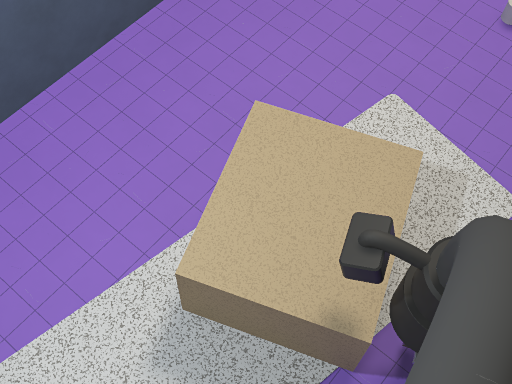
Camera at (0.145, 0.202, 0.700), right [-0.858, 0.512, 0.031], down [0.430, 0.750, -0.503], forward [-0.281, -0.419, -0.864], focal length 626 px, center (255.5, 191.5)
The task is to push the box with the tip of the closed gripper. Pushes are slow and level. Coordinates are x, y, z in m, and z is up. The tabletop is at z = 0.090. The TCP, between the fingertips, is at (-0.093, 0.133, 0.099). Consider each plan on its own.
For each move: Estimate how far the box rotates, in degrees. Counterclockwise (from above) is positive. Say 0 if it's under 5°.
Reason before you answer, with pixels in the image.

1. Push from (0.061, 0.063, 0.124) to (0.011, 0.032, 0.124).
Center of mass: (302, 231)
Path: (237, 353) to (266, 299)
The line of the push goes through the center of mass.
That leaves almost no lever to turn it.
Answer: 0

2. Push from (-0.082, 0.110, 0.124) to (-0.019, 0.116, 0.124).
Center of mass: (302, 231)
Path: (392, 320) to (341, 359)
Looking along the push, its line passes 0.120 m left of the center of mass.
Pushing on the left turns it clockwise.
Answer: -11
